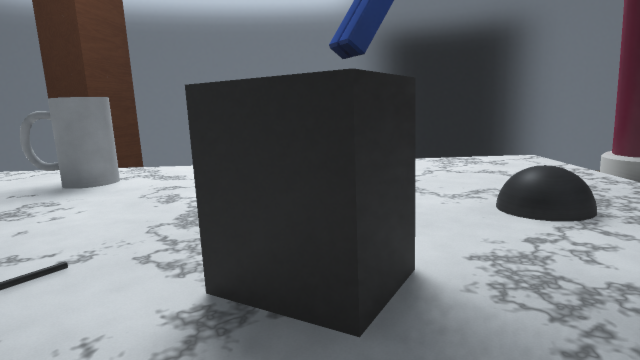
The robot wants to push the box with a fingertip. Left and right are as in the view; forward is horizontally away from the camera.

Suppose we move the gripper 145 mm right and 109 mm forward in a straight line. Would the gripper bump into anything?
No.
